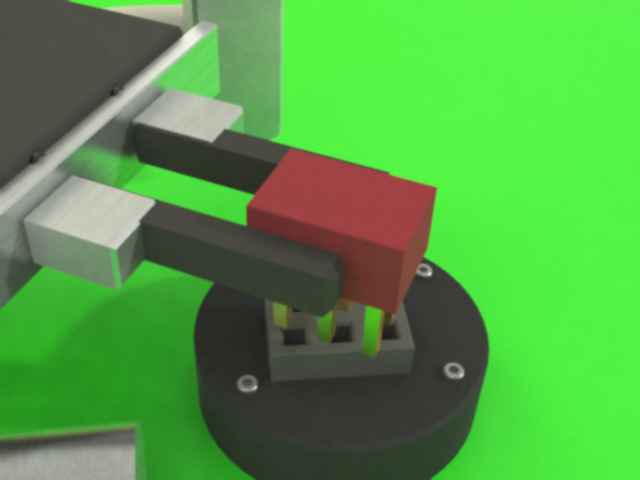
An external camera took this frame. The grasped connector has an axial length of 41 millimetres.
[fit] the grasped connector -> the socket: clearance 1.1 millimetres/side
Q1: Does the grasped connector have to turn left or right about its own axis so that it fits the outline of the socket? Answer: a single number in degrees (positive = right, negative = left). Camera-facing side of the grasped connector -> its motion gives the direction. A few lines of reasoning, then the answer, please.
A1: Across its leading end, its midline runs from [285, 304] to [385, 336]
Matched to the socket, that would run from [281, 323] to [387, 317]
So it's rolled about 29° left
Final answer: 29

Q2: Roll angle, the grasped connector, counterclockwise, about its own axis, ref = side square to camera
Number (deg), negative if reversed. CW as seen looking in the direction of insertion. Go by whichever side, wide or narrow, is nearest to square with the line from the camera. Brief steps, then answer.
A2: Across its leading end, its midline runs from [285, 304] to [385, 336]
Square to the camera, that would run from [281, 316] to [388, 324]
So it's rolled about 19° clockwise
Final answer: -19

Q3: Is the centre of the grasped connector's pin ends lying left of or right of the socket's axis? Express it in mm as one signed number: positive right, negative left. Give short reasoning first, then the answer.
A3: Leading end at [334, 320], socket at [337, 316]
Gap along the axis ≈ 4.8 mm
Pushed straight in, it lands at [333, 333]
Its miss has a component of 2.2 px left
Scale that way ≈ 3.78 px/mm
Offset = 2.2 / 3.78 = 0.6 mm
Final answer: -0.6

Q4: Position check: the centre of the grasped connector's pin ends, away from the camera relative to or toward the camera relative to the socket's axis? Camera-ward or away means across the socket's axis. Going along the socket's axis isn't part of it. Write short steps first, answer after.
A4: Leading end at [334, 320], socket at [337, 316]
Gap along the axis ≈ 4.8 mm
Pushed straight in, it lands at [333, 333]
Its miss has a component of 17.5 px toward the camera
Scale that way ≈ 2.73 px/mm
Offset = 17.5 / 2.73 = 6.4 mm
Final answer: toward
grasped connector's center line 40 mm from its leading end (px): [343, 197]
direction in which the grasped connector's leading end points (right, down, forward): [-0.03, 0.76, 0.65]
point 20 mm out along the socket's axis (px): [341, 260]
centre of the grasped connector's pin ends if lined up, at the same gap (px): [338, 303]
